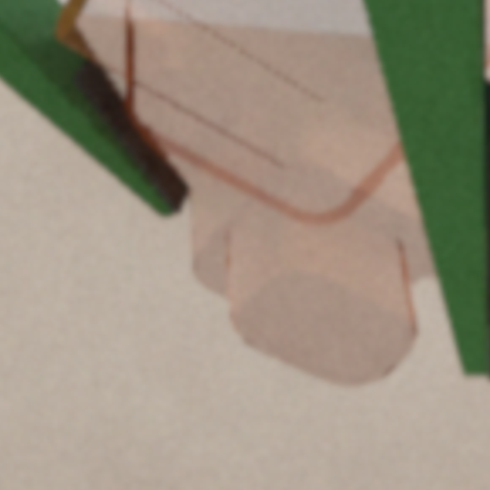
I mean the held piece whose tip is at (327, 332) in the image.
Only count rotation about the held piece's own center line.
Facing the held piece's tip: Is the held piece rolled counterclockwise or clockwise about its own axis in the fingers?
Counterclockwise
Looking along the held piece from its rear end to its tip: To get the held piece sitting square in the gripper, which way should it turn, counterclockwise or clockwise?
Counterclockwise
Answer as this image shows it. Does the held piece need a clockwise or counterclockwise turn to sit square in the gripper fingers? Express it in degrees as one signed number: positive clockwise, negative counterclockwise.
20
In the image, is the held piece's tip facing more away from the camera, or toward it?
Toward
